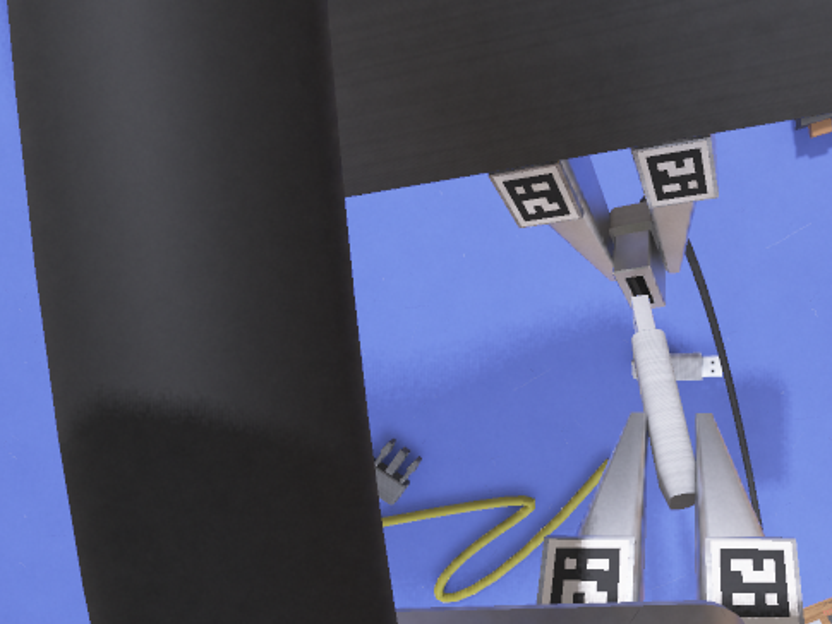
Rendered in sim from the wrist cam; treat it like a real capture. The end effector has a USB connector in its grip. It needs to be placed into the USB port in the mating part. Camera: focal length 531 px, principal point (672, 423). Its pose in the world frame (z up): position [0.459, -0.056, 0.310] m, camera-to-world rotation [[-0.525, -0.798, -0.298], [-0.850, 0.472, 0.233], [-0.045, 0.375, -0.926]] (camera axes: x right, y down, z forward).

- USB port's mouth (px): (640, 291)
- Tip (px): (640, 310)
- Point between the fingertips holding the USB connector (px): (671, 422)
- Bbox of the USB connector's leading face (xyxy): [630, 293, 649, 325]
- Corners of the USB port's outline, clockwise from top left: (624, 278), (642, 275), (655, 303), (638, 305)
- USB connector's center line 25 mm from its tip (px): (658, 391)
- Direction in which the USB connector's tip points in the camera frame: [-0.20, -0.88, 0.43]
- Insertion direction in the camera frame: [-0.01, -0.91, 0.41]
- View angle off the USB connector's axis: 52°
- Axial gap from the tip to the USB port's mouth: 11.5 mm
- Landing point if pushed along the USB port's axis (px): (641, 275)

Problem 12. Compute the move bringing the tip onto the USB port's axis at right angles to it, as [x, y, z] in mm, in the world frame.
[-3.7, 3.2, -4.6]

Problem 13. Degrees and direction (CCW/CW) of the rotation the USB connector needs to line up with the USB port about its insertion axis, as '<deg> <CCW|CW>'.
14 CCW

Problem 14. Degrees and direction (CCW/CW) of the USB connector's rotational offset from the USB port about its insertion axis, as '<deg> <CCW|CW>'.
14 CW

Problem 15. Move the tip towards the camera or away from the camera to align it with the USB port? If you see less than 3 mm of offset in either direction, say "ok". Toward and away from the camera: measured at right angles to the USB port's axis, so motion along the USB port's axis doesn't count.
Away

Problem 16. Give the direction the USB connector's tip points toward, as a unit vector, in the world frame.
[0.68, -0.15, -0.72]

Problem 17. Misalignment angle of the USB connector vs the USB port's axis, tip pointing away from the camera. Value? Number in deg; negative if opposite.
3

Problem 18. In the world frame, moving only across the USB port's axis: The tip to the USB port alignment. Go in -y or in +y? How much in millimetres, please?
+y, 3.2 mm

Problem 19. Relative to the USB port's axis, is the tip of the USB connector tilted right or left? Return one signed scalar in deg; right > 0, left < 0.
-11

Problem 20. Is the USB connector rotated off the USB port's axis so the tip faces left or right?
Left
